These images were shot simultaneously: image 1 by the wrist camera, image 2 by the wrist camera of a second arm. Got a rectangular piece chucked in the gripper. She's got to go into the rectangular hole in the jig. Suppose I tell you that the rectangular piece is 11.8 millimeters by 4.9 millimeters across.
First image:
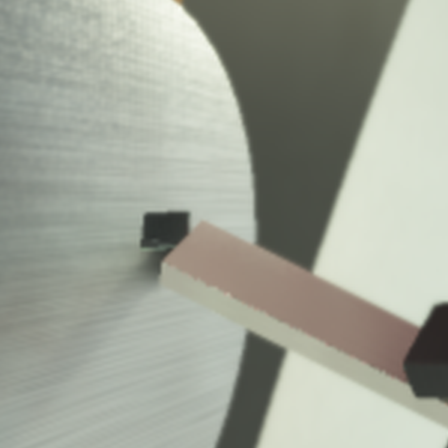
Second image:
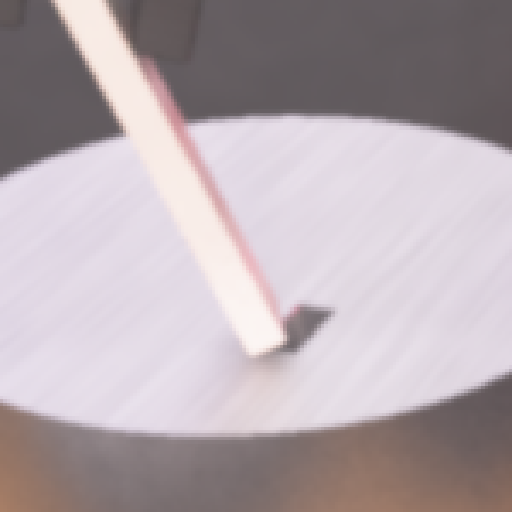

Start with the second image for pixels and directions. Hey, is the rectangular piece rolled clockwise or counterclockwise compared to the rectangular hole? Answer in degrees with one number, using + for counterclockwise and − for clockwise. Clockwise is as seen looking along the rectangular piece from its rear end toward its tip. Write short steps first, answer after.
Across its tip, its midline runs from (246, 334) to (281, 319)
Matched to the rectangular hole, that would run from (248, 328) to (279, 325)
So it's rolled about 31° counterclockwise
Final answer: 31

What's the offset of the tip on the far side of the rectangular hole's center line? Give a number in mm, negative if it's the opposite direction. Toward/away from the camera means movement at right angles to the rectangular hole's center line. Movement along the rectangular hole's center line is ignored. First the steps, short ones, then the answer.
The second image: tip at (264, 326), rectangular hole at (298, 327)
The first image: tip at (181, 251), rectangular hole at (166, 230)
Let g be the gap along the axis, d the offset away from the second image's camera, and s the offset to the right in the second image
s ≈ -4.3 mm
In the second image it looks 0.4 mm out along the axis: 0.88 g + 0.48 d = 0.4
In the first image it looks 2.9 mm out along the axis: 0.83 g - 0.45 d - 0.33 s = 2.9
Solving: g = 1.1 mm, d = -1.2 mm
Final answer: -1.2

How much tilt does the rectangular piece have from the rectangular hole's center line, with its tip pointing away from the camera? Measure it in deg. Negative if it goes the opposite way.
1

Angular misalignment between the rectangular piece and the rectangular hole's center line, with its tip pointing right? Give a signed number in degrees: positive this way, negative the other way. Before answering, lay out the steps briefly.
Tip at (264, 326)
30 mm back along its center line: (156, 127)
If it were straight, that would be at (239, 107)
The difference has a component of 85.1 px left
At about 8.53 px/mm, that's 85.1 / 8.53 = 10.0 mm
Its rear end leans asin(10.0 / 30) = 19° that way, so its tip points right
Final answer: 19
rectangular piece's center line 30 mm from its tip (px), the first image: (357, 338)
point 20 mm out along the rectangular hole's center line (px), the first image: (285, 250)
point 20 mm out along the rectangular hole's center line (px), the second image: (283, 186)
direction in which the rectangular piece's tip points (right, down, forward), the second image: [0.30, 0.73, 0.61]
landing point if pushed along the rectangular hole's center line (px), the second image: (265, 334)
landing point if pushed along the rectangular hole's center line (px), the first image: (175, 250)

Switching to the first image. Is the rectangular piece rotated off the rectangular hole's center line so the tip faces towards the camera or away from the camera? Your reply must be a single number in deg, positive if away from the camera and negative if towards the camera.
-12

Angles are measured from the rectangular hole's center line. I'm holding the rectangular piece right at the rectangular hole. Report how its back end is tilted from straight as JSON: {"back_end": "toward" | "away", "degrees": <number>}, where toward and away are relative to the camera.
{"back_end": "away", "degrees": 12}
